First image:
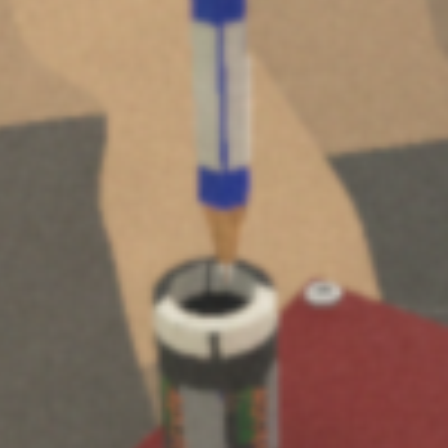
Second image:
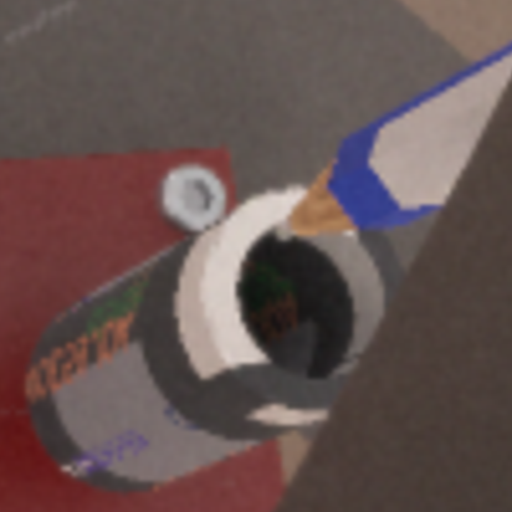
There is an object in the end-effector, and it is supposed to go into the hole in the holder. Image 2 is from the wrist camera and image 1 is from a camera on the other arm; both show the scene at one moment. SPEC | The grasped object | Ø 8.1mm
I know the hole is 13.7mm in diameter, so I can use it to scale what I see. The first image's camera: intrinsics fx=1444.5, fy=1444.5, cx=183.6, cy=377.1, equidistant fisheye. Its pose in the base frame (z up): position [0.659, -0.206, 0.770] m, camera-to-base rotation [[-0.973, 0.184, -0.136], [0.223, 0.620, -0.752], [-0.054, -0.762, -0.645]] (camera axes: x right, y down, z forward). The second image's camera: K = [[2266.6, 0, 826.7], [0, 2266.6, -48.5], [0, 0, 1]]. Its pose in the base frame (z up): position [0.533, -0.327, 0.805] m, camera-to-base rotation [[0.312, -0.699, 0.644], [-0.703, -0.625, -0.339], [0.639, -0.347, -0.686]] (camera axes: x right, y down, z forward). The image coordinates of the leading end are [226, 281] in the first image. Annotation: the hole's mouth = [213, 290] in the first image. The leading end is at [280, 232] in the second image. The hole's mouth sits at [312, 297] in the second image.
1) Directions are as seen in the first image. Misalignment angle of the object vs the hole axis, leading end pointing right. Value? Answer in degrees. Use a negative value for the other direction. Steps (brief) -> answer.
Leading end at [226, 281]
30 mm back along its center line: [221, 103]
If it were straight, that would be at [218, 103]
The difference has a component of 2.8 px right
At about 7.41 px/mm, that's 2.8 / 7.41 = 0.4 mm
Its back end leans asin(0.4 / 30) = 1° that way, so its leading end points left
Final answer: -1
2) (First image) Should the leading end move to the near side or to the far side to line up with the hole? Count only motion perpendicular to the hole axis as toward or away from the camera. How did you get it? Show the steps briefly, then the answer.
The first image: leading end at [226, 281], hole at [213, 290]
The second image: leading end at [280, 232], hole at [312, 297]
Let g be the gap along the axis, d the offset away from the first image's camera, and s the offset to the right in the first image
s ≈ 2.0 mm
In the first image it looks 1.2 mm out along the axis: 0.8 g + 0.6 d = 1.2
In the second image it looks -5.8 mm across the axis (down is positive): 0.95 d + 0.31 s = -5.8
Solving: g = 6.6 mm, d = -6.8 mm
Final answer: far side
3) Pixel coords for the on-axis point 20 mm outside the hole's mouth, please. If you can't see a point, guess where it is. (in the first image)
[207, 181]
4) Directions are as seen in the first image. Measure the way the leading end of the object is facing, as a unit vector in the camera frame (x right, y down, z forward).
[0.04, 0.77, 0.64]
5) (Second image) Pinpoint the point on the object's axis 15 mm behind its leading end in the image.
[373, 183]
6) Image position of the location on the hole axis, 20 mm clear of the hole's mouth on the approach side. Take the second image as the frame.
[436, 234]
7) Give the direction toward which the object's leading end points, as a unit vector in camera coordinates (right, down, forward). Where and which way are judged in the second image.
[-0.64, 0.34, 0.69]
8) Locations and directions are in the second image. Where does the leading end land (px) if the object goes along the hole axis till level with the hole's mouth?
[242, 253]
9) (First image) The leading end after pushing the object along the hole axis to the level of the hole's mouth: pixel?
[228, 317]
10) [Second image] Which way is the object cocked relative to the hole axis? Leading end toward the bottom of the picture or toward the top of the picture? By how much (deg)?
0°
